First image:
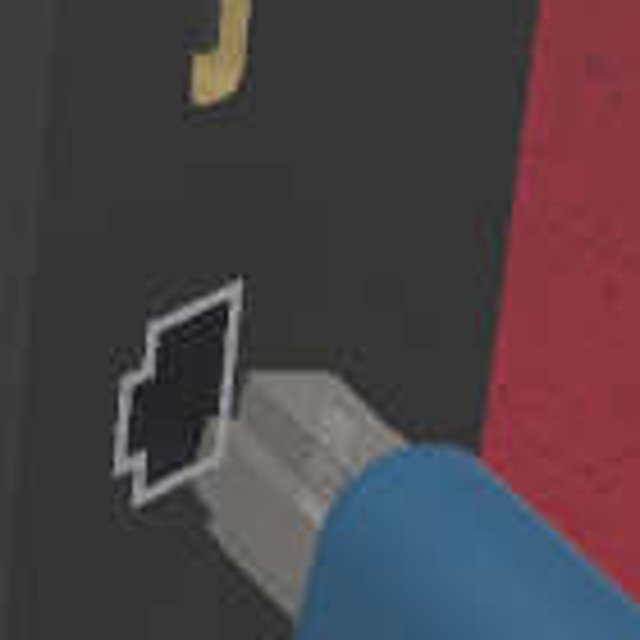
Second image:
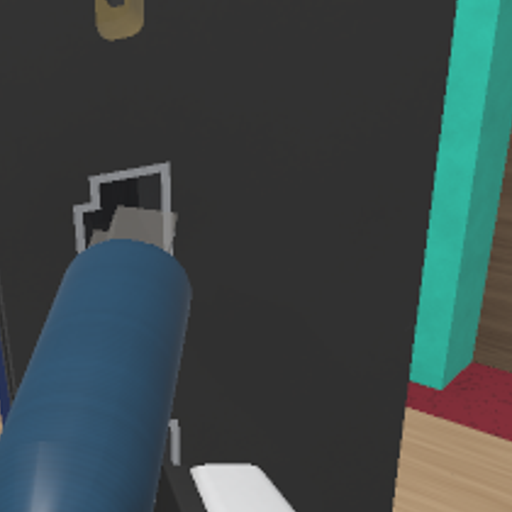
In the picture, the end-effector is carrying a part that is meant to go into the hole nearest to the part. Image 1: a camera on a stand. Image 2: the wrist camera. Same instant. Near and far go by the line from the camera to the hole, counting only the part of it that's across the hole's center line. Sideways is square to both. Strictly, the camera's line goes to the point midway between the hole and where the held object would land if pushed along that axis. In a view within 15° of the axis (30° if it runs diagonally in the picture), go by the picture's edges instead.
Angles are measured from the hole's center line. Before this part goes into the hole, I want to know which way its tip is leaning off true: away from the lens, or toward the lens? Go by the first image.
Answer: Away from the lens
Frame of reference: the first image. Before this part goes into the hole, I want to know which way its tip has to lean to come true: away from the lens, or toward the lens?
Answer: Toward the lens
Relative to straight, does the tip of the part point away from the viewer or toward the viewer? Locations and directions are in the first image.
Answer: away
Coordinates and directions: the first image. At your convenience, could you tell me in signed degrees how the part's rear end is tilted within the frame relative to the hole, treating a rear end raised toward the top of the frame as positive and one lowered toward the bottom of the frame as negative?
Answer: -10°
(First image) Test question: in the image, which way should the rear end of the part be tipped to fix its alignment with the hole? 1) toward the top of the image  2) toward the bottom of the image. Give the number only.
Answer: 1
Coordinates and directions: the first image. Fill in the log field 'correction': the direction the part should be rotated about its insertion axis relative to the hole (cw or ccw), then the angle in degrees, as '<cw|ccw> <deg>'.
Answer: ccw 11
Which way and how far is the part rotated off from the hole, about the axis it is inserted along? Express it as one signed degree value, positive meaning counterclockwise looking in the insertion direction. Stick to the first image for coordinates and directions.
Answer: -11°
